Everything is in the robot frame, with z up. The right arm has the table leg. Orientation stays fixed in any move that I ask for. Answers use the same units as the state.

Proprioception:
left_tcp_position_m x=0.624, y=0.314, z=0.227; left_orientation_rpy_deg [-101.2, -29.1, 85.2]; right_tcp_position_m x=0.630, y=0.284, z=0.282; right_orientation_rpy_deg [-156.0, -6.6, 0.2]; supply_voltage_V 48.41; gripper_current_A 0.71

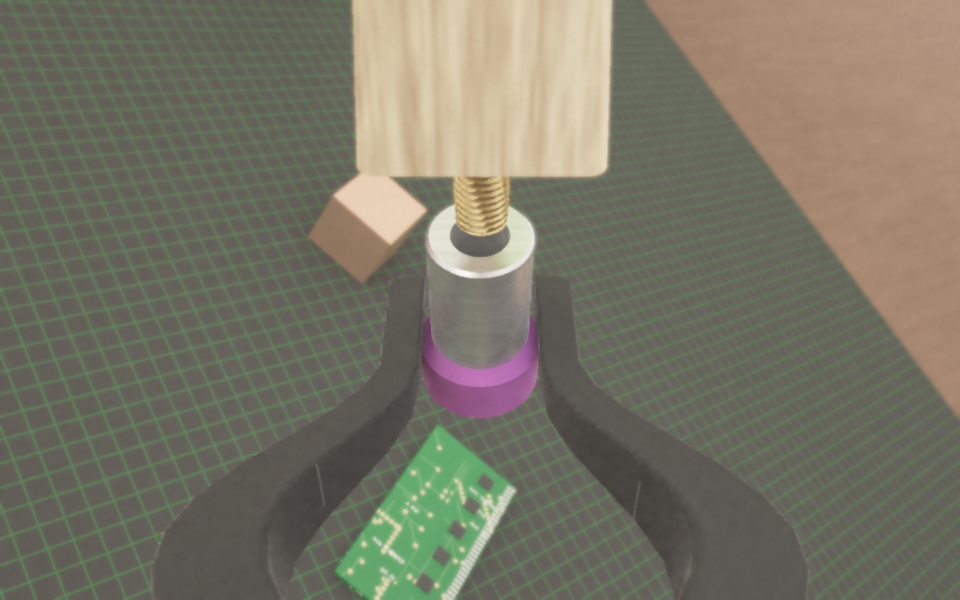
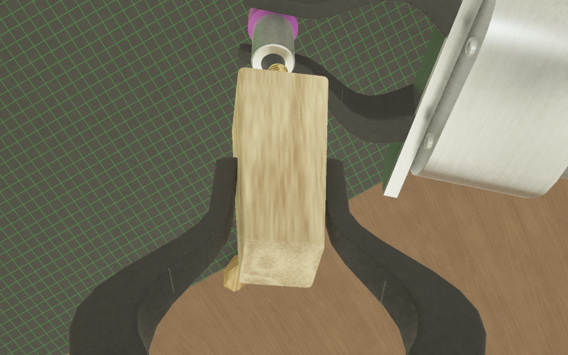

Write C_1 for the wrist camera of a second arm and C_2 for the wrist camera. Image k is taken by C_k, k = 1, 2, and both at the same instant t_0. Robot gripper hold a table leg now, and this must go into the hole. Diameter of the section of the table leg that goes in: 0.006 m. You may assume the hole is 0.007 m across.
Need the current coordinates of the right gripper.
x=0.630, y=0.284, z=0.282
